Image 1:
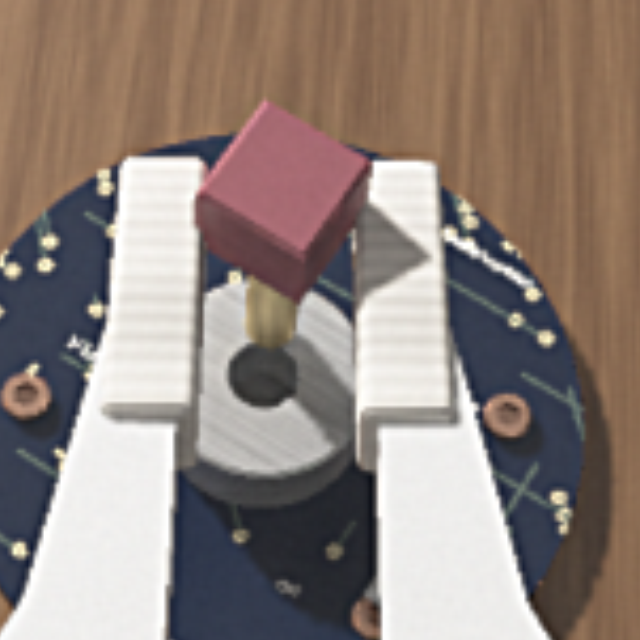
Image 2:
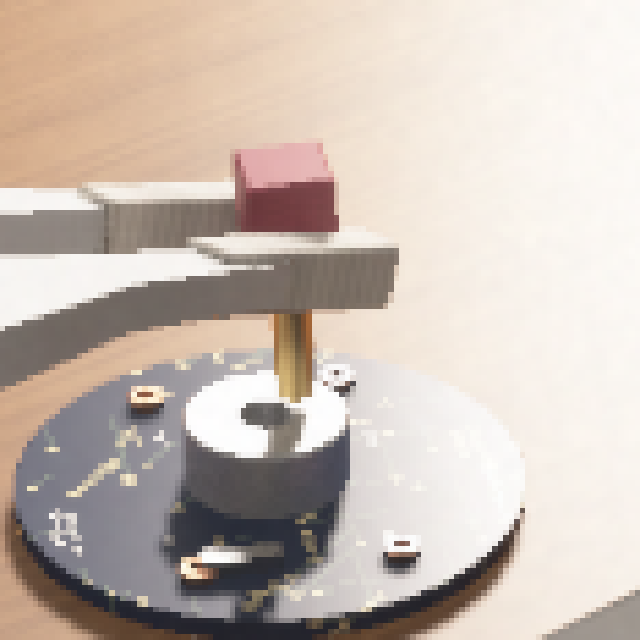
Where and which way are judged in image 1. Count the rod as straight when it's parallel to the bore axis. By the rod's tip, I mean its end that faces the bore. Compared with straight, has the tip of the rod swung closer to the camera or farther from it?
farther

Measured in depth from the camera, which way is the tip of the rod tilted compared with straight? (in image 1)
Away from the camera

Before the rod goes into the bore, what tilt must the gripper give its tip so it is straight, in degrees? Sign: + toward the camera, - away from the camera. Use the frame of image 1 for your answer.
+2°

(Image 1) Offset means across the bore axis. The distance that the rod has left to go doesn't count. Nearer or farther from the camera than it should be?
farther

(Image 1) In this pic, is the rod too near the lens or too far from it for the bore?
Too far

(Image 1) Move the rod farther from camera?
No
